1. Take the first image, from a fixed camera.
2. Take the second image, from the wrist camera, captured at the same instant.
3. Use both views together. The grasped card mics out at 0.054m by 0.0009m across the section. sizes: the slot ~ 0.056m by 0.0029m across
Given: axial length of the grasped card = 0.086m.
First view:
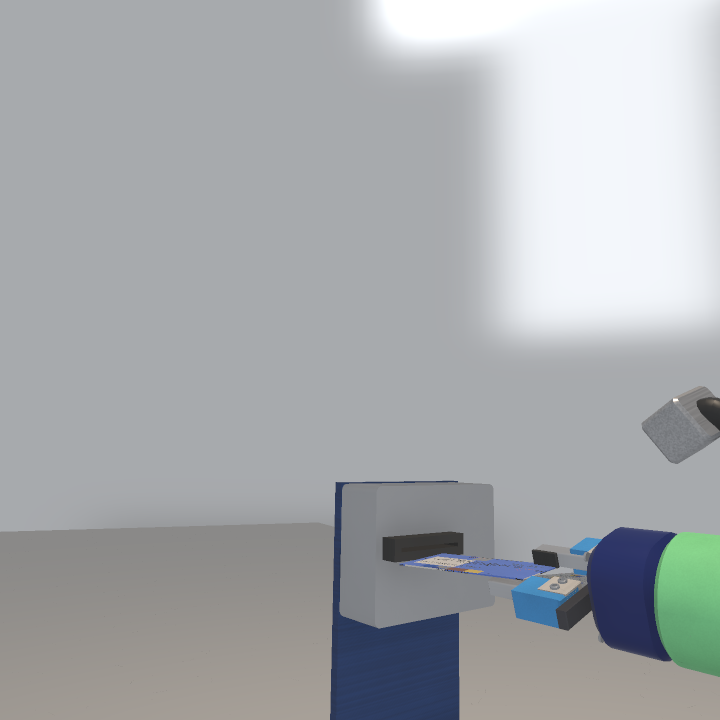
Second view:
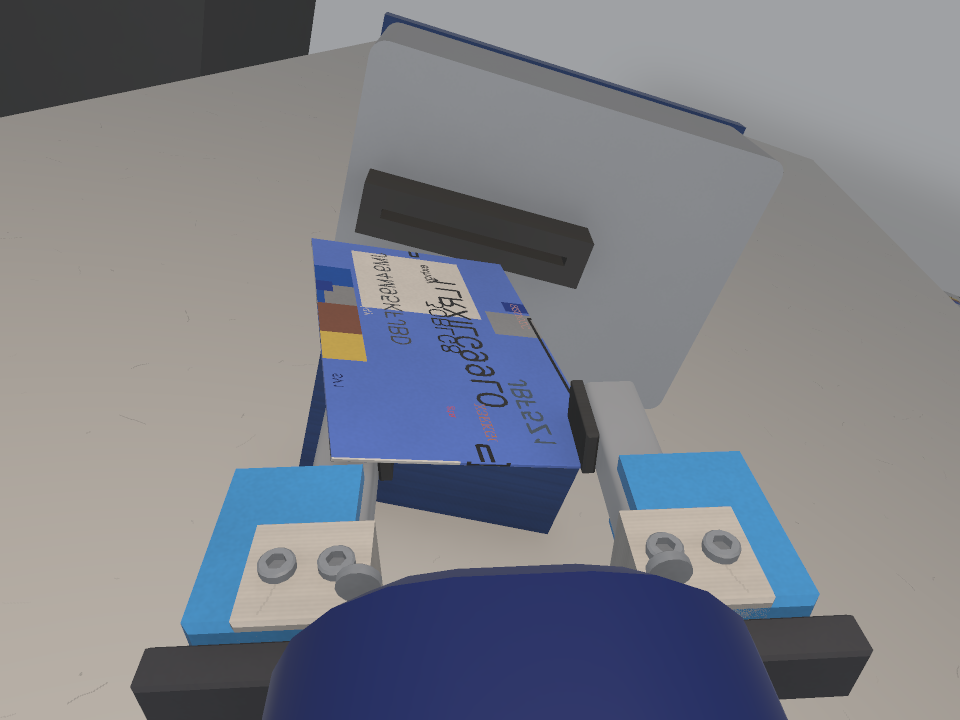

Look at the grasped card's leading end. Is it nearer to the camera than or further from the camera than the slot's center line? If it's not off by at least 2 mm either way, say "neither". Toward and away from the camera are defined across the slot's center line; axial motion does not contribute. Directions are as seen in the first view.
Nearer

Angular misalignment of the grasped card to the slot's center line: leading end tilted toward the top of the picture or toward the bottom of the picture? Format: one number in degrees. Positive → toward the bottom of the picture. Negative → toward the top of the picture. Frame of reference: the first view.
4

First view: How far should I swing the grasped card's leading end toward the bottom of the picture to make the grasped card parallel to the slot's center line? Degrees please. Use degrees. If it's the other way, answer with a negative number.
-4

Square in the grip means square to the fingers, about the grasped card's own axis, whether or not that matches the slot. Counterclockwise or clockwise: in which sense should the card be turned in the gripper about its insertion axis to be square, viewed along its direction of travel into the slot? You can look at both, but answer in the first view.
Counterclockwise

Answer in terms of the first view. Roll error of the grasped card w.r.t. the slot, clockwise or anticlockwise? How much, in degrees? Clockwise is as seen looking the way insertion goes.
1 degree anticlockwise

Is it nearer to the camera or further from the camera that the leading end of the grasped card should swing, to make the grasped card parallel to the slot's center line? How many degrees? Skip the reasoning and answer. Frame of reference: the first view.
12 degrees further

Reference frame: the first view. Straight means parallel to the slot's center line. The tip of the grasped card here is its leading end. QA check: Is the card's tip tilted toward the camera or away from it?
The tip is tilted 12° toward the camera.

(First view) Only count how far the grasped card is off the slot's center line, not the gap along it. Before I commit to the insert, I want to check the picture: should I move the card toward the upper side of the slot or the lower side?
Move it toward the upper side in the picture.
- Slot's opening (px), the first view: (430, 547)
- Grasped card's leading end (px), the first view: (422, 558)
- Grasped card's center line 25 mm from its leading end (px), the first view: (454, 562)
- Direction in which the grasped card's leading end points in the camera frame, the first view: [-0.78, 0.10, 0.62]
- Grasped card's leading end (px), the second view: (410, 252)
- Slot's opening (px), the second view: (475, 238)
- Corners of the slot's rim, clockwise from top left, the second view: (382, 208), (567, 257), (564, 266), (380, 218)
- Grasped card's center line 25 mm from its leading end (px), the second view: (425, 296)
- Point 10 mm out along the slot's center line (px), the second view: (476, 252)
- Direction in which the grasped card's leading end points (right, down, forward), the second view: [-0.24, -0.57, 0.79]
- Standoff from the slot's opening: 9.4 mm
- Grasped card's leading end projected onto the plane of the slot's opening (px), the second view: (412, 239)
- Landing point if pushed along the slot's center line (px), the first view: (412, 557)

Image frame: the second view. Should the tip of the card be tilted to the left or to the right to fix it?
The tip should be tilted to the right.

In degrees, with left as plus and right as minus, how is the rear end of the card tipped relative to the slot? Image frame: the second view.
-13°
